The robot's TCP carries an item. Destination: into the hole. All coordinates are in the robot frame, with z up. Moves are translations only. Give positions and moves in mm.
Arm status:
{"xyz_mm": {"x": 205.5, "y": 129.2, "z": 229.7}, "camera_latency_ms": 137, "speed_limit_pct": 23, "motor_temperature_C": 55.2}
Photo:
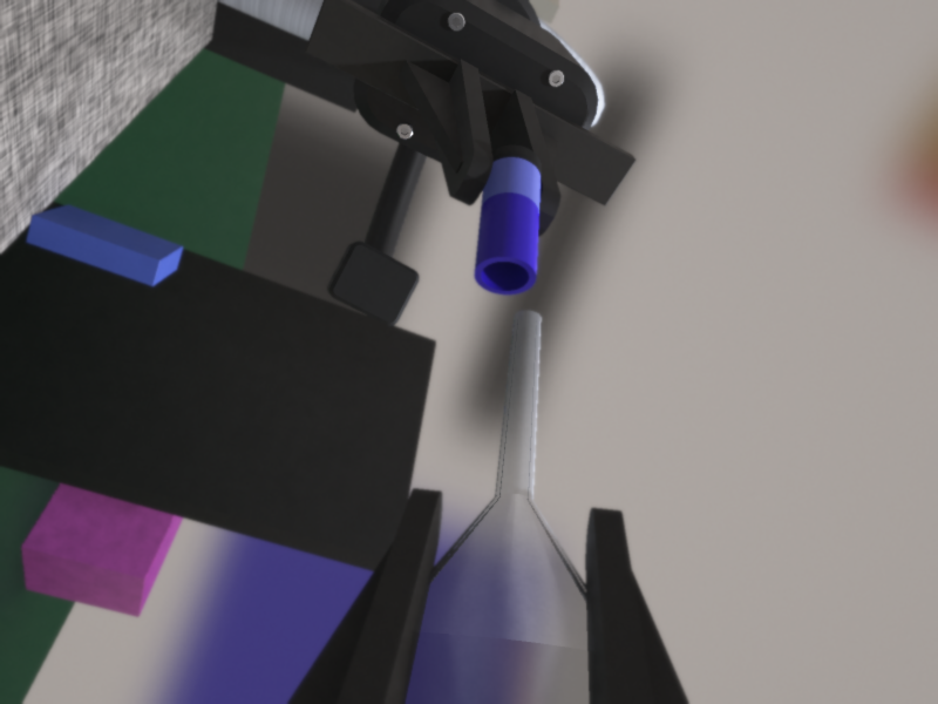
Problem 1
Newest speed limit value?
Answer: 23%
